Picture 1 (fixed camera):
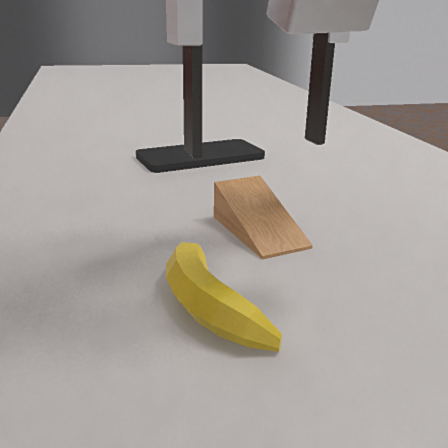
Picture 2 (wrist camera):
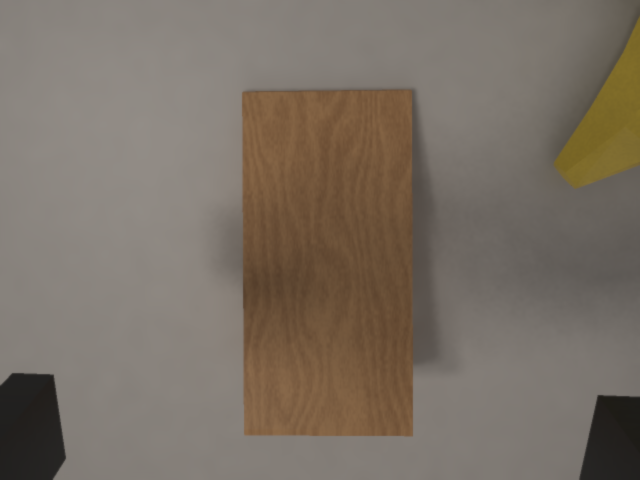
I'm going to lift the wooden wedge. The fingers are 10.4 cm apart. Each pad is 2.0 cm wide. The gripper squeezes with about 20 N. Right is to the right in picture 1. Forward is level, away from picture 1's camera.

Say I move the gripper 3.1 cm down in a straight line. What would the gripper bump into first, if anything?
Nothing
